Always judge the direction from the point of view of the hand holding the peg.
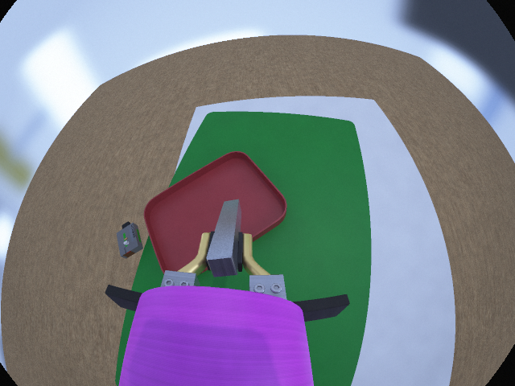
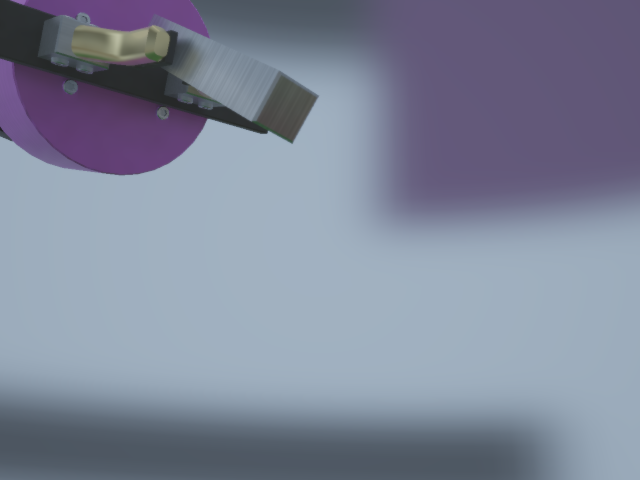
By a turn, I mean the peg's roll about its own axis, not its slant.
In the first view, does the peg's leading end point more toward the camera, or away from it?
away

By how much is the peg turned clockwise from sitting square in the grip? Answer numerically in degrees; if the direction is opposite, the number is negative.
-11
